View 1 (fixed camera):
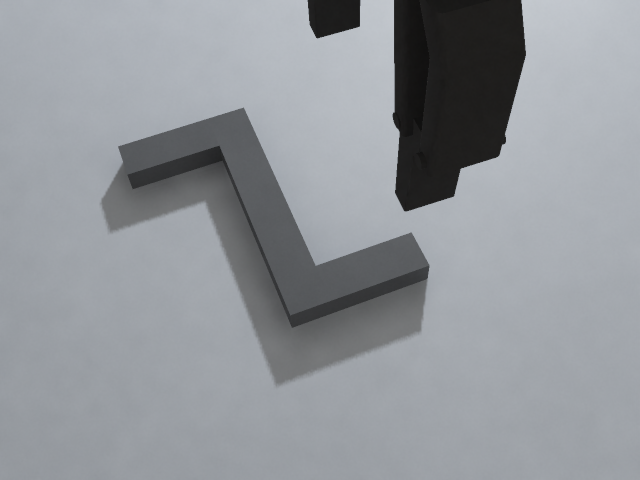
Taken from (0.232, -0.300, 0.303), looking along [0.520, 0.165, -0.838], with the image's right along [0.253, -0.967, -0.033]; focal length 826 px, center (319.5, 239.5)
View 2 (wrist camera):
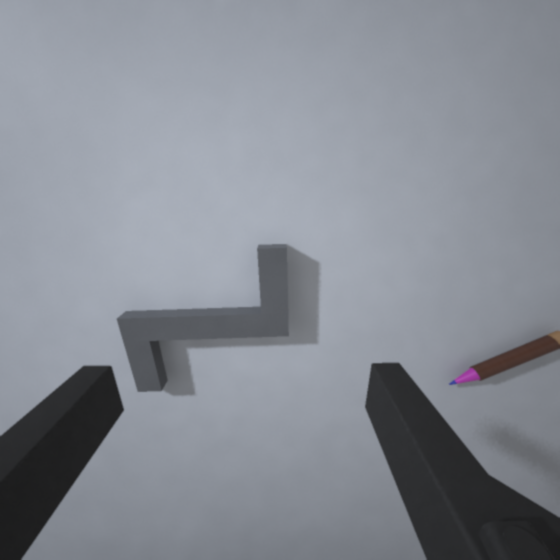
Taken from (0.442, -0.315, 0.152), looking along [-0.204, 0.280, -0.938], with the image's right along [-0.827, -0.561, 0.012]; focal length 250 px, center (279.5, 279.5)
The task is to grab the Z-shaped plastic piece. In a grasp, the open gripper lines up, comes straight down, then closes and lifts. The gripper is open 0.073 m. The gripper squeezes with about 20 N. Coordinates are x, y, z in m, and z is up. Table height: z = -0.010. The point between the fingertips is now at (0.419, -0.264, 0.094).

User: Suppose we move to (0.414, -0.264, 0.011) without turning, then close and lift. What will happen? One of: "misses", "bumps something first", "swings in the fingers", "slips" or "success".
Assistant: misses
